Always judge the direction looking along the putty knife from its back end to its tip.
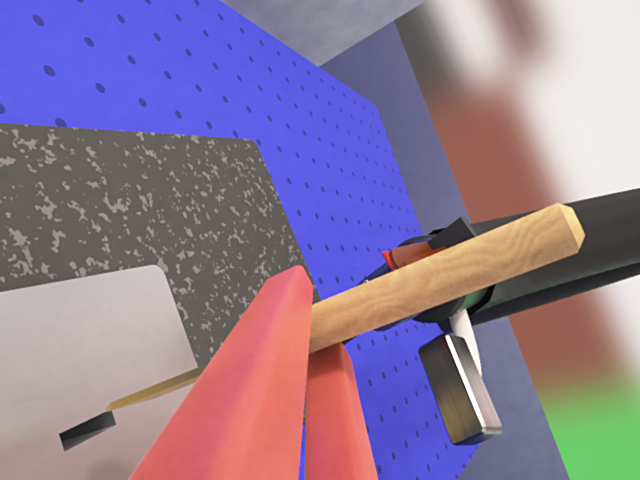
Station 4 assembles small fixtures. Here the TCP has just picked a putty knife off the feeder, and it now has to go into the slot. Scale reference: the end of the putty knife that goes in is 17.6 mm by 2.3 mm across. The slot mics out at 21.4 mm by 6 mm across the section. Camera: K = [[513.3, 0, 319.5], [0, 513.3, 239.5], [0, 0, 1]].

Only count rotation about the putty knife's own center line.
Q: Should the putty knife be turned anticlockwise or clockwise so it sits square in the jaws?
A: Anticlockwise
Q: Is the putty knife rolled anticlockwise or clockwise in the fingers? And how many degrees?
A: Clockwise, 27°
